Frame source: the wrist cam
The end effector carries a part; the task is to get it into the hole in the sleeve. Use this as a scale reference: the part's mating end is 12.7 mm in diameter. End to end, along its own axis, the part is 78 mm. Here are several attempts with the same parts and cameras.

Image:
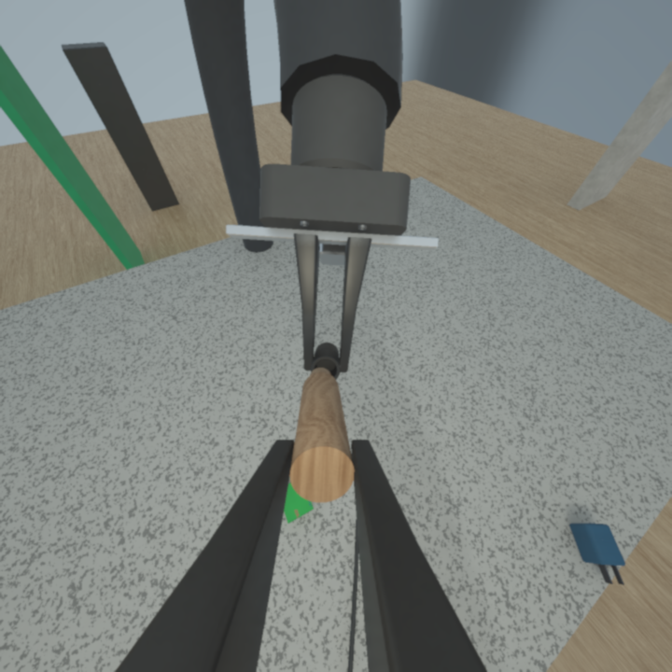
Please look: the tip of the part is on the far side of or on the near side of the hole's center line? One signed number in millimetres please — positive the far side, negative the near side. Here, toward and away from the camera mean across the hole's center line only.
1
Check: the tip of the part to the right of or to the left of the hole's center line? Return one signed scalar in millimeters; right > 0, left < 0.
-2
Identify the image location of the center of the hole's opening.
(325, 370)
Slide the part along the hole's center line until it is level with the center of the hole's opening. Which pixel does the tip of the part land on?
(321, 371)
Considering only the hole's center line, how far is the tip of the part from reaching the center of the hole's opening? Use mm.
12 mm

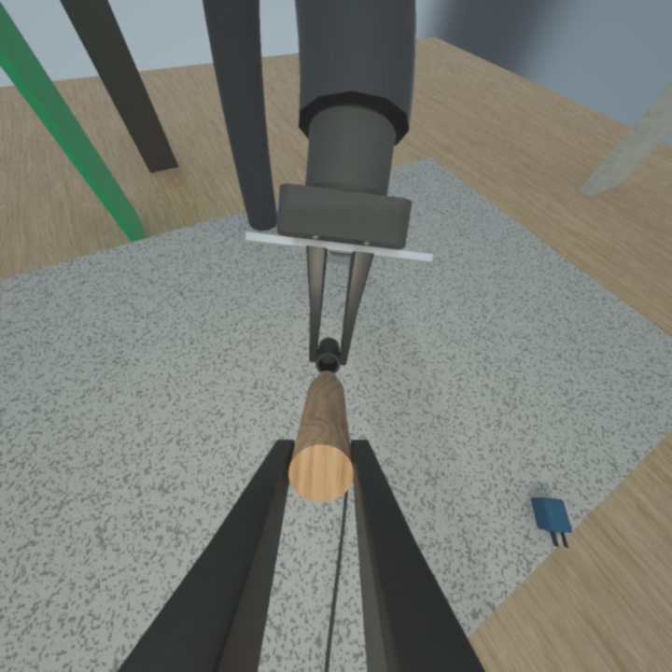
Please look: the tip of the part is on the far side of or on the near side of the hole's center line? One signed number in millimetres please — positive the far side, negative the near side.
-7
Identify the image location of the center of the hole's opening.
(327, 364)
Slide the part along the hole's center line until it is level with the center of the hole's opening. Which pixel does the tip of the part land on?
(328, 355)
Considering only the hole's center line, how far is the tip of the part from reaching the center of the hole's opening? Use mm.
40 mm

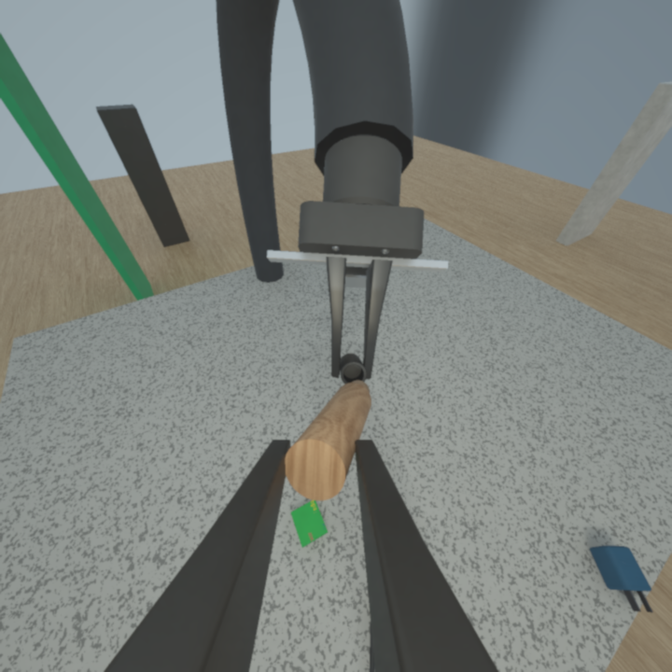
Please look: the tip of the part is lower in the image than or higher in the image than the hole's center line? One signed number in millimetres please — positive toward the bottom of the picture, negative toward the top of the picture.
2
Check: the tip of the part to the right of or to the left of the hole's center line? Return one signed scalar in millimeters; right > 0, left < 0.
0
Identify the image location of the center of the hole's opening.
(353, 374)
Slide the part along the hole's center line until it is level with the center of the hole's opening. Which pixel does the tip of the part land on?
(354, 377)
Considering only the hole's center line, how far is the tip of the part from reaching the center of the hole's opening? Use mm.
Hard to tell when looking along the axis: roughly 17 to 37 mm. A look from the side would help.

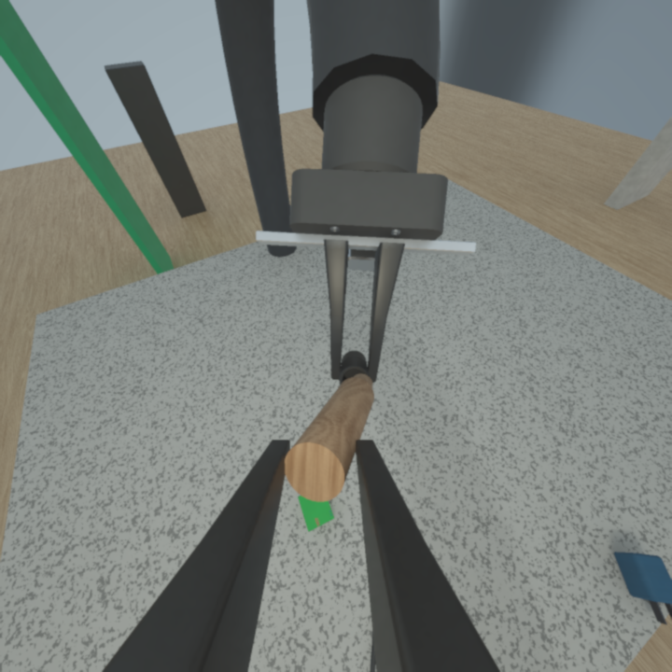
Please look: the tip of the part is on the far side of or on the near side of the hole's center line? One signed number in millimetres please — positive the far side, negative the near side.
0
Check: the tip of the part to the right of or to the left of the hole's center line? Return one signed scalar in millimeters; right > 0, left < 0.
4
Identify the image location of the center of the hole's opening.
(354, 380)
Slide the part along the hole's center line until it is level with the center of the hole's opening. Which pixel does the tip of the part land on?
(361, 380)
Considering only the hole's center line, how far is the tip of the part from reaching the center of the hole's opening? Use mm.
6 mm

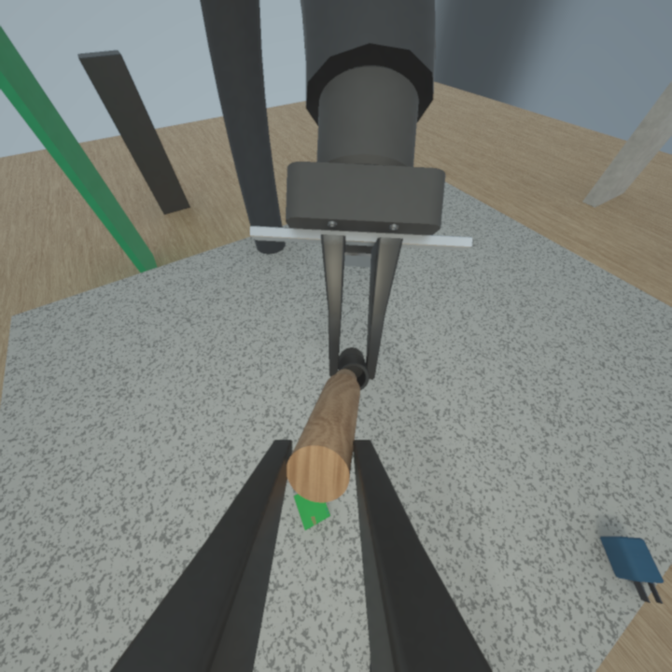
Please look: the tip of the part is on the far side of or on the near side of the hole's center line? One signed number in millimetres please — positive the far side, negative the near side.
-1
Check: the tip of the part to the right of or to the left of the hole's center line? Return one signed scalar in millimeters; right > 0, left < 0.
-5
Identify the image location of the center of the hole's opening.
(353, 377)
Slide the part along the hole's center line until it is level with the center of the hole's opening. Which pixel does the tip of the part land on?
(345, 377)
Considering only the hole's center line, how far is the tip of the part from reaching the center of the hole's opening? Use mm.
3 mm
